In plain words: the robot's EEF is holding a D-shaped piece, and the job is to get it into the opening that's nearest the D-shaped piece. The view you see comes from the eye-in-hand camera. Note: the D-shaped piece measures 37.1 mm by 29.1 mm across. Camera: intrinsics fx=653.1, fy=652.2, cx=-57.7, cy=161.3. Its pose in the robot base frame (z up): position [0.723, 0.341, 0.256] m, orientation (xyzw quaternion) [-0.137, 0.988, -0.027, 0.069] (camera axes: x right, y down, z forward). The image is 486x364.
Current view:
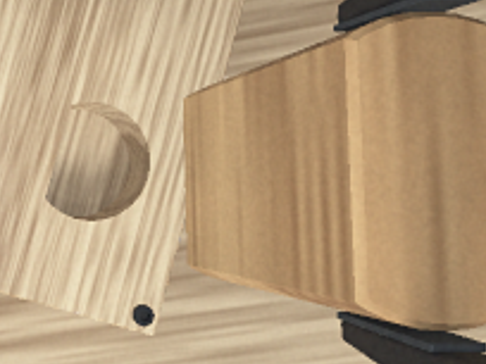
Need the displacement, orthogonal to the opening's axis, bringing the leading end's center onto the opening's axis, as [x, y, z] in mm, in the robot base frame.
[6.7, -4.6, 1.1]
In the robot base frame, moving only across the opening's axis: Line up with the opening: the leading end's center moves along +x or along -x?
+x
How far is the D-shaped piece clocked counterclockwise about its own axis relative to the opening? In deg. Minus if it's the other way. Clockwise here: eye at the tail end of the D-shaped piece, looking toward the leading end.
16.0
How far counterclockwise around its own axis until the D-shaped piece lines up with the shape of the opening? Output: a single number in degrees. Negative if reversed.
-16.0
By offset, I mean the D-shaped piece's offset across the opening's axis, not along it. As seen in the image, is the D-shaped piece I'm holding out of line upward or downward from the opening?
downward
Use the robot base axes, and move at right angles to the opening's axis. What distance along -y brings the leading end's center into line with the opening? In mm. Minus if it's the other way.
4.6
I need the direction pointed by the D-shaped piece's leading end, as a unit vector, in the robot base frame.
[0.18, 0.04, -0.98]
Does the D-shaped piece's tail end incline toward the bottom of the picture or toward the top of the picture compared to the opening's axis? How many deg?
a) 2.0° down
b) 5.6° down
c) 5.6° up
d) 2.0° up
d
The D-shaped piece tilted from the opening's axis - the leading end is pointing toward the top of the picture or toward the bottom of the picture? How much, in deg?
Down, 2.0°
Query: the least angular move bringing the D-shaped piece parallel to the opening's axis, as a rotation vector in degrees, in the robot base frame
[-2, 1, 0]
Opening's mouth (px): (91,161)
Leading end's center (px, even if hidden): (238,181)
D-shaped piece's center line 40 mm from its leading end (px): (401,171)
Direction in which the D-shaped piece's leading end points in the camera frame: [-0.05, 0.06, 1.00]
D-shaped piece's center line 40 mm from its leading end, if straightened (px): (393,182)
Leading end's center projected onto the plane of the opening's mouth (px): (107,180)
